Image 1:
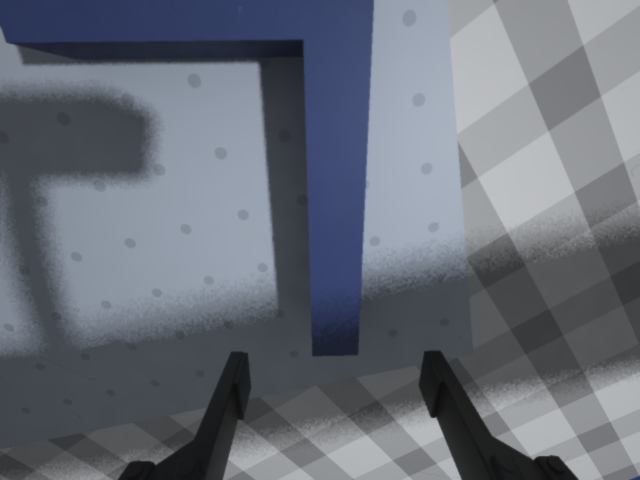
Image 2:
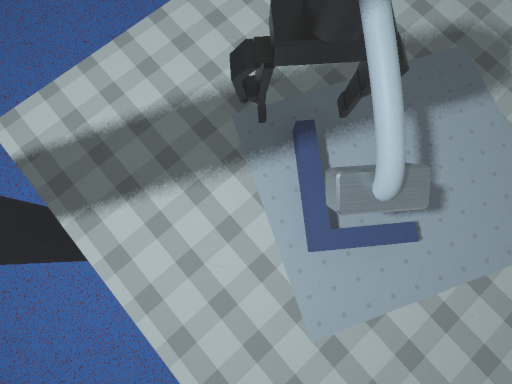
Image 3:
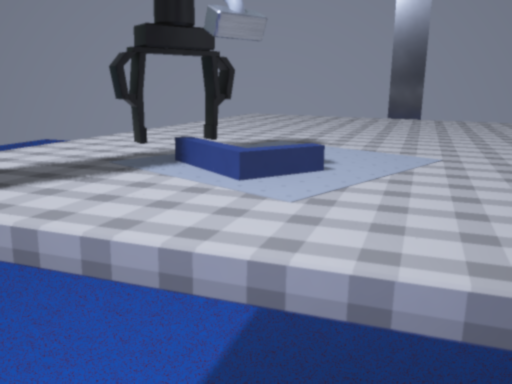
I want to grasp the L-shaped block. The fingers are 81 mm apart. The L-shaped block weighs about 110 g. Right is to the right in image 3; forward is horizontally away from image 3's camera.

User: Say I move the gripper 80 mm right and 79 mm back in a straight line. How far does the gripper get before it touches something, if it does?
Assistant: All the way
